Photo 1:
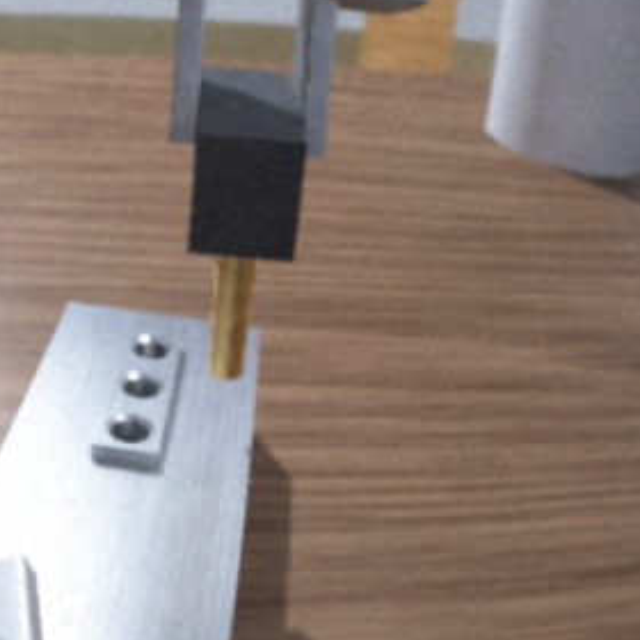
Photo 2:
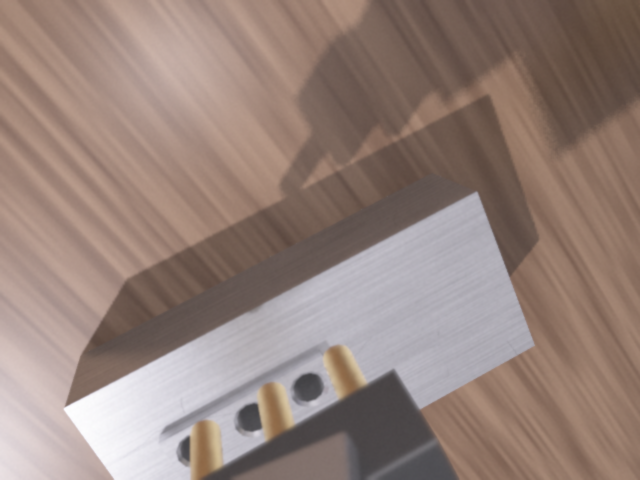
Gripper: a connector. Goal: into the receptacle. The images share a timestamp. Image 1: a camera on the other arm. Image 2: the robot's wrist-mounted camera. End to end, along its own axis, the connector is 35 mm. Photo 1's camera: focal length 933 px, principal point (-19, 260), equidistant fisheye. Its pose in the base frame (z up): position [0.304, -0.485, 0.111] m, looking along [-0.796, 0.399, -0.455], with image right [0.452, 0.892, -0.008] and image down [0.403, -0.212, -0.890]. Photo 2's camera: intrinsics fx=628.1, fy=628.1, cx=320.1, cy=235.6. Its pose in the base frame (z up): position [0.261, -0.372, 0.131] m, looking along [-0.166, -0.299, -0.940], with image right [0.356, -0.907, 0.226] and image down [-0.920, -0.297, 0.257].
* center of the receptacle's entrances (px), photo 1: (141, 385)
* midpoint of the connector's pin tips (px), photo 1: (226, 329)
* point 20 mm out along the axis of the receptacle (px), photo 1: (151, 277)
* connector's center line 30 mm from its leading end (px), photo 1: (245, 132)
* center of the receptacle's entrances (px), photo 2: (253, 419)
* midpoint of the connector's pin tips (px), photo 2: (271, 395)
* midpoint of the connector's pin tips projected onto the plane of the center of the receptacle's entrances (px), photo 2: (257, 350)
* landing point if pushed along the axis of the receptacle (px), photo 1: (212, 421)
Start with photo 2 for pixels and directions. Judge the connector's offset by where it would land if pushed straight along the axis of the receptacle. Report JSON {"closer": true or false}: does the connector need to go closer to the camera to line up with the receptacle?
{"closer": false}
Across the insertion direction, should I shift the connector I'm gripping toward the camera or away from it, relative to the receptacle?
I should shift it away from the camera.
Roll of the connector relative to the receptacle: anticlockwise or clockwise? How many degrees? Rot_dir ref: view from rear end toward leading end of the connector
anticlockwise, 3°
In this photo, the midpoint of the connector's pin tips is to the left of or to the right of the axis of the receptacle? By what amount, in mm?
right, 4.1 mm
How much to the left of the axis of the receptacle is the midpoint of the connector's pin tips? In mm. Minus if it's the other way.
-4.1
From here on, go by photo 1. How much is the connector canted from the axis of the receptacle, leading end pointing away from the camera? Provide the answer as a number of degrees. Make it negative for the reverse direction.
-3
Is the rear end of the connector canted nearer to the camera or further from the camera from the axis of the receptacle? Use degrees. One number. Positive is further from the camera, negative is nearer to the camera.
+3
